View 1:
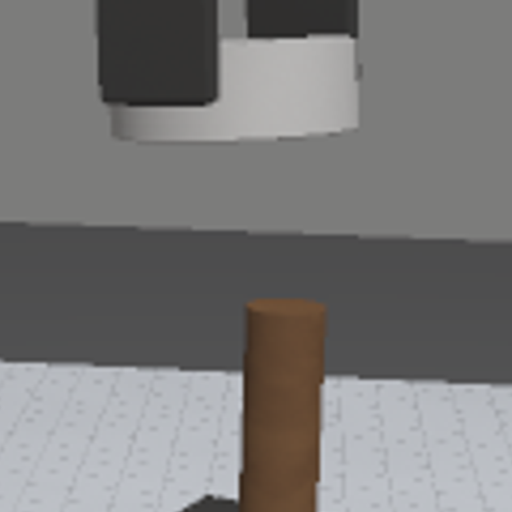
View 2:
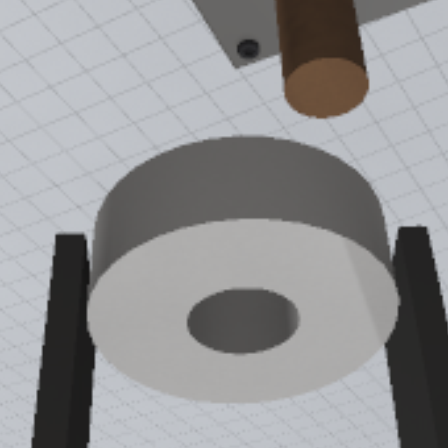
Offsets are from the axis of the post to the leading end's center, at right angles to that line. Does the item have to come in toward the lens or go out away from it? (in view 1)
out
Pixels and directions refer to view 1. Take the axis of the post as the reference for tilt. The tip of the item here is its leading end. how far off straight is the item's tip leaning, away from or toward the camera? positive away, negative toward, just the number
-2°
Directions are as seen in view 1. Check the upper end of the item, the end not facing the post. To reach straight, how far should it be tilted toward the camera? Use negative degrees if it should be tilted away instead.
2°
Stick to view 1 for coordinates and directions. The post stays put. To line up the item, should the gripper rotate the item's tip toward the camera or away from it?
Rotate the tip 2° away from the camera.
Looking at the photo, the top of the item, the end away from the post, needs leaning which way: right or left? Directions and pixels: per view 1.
right
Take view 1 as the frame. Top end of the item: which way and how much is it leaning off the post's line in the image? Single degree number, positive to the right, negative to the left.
-4°
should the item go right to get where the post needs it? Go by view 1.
yes
